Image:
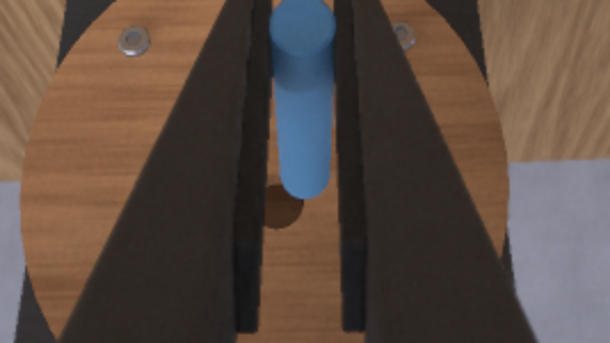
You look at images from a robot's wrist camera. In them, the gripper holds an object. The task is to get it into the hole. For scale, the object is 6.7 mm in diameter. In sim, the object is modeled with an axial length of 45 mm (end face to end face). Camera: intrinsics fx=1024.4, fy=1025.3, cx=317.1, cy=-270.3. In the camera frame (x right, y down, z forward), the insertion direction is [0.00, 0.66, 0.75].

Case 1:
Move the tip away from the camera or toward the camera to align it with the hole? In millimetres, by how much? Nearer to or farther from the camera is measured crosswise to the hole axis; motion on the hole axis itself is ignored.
0 mm
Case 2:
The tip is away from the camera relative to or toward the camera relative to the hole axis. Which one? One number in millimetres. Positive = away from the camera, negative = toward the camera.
0
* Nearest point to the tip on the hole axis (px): (274, 172)
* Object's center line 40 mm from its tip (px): (302, 45)
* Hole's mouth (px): (277, 200)
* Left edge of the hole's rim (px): (250, 202)
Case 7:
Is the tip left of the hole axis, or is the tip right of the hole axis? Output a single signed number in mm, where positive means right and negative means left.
4
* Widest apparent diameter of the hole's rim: 57 px
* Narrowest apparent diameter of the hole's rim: 54 px
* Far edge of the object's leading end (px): (303, 148)
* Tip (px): (305, 173)
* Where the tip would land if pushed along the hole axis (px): (305, 201)
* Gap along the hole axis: 12 mm
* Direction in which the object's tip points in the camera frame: [0.00, 0.66, 0.75]
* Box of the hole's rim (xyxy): [250, 172, 304, 229]
